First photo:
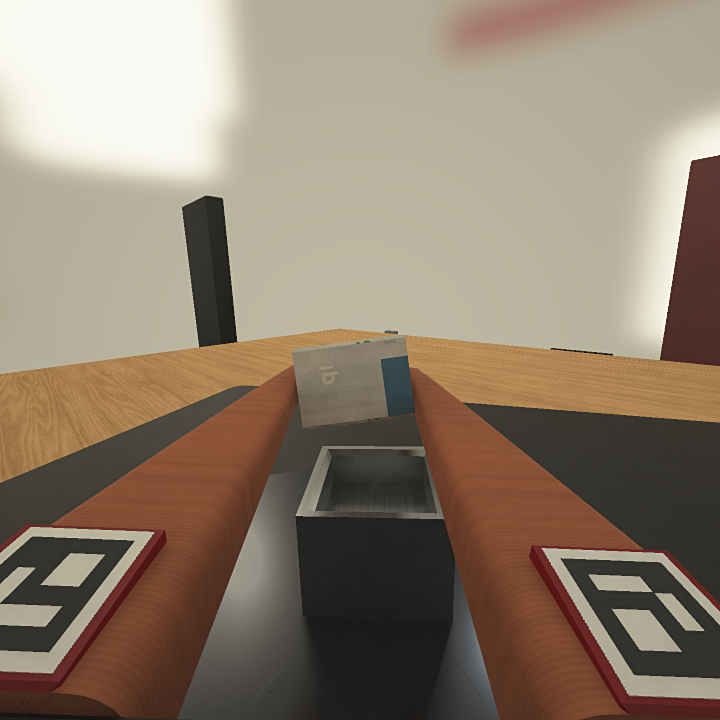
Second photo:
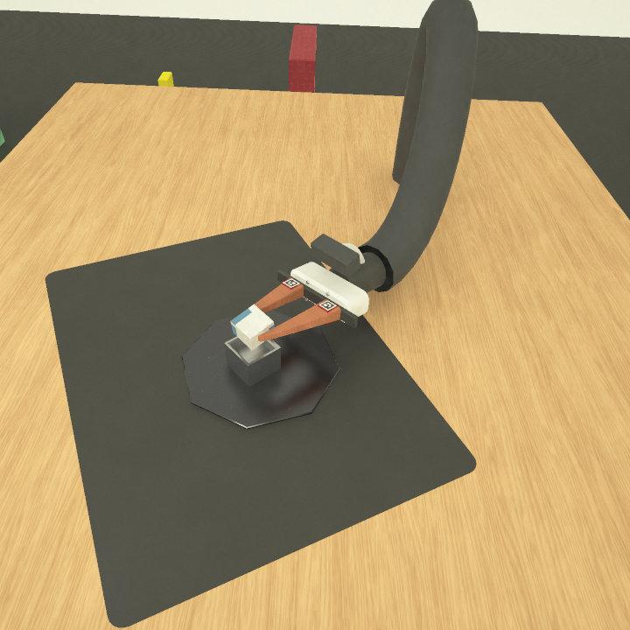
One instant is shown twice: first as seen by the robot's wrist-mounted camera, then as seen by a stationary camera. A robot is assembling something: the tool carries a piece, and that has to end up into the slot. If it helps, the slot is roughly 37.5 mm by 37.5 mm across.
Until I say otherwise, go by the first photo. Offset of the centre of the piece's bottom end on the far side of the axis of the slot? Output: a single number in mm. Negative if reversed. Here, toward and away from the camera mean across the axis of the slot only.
+1
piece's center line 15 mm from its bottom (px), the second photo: (252, 325)
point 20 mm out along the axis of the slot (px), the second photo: (251, 332)
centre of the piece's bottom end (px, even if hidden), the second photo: (254, 333)
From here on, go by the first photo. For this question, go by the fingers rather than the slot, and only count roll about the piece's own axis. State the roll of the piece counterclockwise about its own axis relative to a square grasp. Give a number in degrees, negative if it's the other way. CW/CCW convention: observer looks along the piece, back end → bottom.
-1
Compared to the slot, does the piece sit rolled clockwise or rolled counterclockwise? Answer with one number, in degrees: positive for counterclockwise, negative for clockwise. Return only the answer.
+4
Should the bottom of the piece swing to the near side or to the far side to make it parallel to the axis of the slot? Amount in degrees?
far side, 10 degrees
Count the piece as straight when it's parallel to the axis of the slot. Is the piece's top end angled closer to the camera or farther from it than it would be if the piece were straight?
It's angled farther from the camera.
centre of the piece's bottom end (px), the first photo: (360, 412)
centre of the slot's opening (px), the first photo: (376, 475)
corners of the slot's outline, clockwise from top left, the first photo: (331, 451), (424, 451), (437, 509), (314, 506)
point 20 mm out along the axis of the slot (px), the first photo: (375, 422)
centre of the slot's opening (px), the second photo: (252, 345)
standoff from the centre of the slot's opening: 23 mm
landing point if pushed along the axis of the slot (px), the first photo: (361, 474)
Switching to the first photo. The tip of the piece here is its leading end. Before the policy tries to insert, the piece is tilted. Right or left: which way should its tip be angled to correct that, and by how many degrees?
Left, 7 degrees
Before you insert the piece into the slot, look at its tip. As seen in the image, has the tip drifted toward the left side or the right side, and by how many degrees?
The right side, 7 degrees
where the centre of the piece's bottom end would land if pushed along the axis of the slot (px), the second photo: (254, 347)
